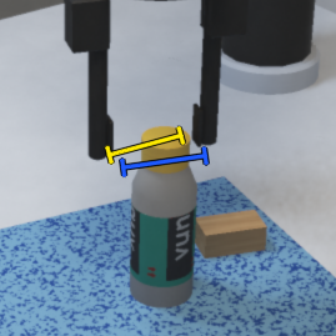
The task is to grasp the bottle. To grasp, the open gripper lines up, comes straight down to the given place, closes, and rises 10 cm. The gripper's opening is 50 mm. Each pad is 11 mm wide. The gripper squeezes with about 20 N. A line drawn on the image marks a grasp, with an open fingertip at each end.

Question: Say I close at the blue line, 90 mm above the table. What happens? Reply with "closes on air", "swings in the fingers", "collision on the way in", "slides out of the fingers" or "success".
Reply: success
